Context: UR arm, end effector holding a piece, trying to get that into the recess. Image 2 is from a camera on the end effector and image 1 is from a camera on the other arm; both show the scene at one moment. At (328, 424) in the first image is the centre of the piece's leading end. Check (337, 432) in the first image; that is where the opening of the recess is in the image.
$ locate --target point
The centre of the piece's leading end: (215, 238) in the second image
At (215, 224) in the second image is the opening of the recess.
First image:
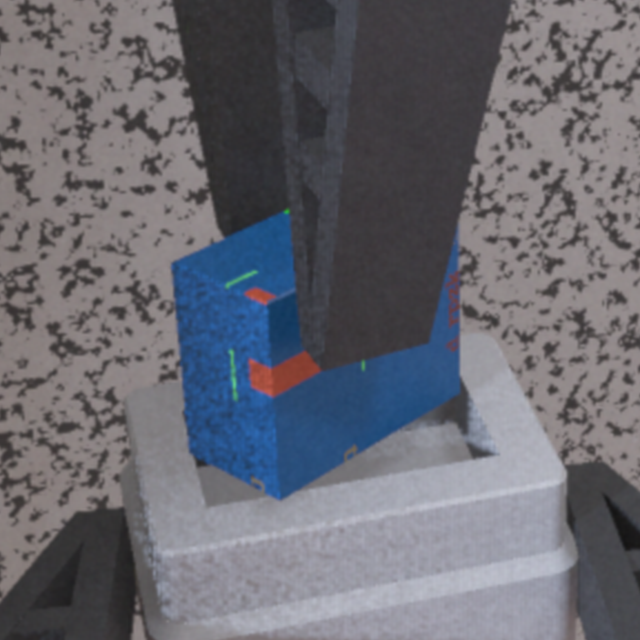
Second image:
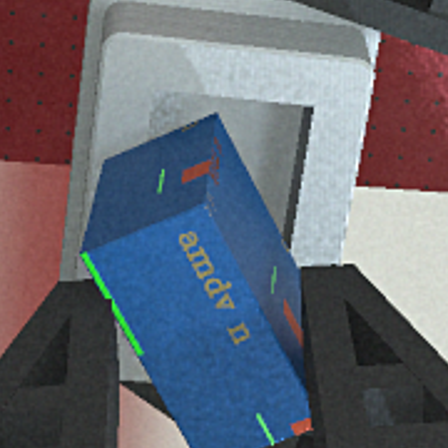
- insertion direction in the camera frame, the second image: [-0.07, -0.42, 0.90]
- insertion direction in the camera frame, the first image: [0.02, 0.84, 0.54]
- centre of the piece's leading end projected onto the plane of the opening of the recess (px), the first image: (328, 434)
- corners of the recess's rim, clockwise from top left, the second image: (153, 89), (314, 106), (273, 351), (121, 337)
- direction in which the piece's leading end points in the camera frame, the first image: [0.02, 0.88, 0.47]
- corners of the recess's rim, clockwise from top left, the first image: (181, 410), (455, 364), (500, 455), (206, 507)
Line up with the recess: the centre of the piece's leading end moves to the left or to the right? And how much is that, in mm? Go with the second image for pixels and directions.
right, 0.1 mm
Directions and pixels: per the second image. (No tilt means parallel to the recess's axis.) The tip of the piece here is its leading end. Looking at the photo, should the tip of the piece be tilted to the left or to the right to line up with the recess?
To the left.
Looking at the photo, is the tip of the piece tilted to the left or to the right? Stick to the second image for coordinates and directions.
To the right.
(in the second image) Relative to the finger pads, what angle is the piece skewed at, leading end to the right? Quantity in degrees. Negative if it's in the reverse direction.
4.8
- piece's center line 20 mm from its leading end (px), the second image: (204, 339)
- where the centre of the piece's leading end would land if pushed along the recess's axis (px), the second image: (215, 232)
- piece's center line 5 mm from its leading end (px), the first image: (326, 379)
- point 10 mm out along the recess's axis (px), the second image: (218, 274)
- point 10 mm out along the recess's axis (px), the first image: (333, 347)
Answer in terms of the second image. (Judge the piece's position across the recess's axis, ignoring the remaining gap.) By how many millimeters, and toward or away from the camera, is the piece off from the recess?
0.9 mm away from the camera.
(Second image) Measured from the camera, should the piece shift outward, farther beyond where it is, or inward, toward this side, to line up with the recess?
Inward
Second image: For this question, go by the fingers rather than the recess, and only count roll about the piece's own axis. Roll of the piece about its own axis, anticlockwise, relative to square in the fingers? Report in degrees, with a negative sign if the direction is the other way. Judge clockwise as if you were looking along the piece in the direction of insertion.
23.2
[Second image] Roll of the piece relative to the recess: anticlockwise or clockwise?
anticlockwise
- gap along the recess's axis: 1.2 mm
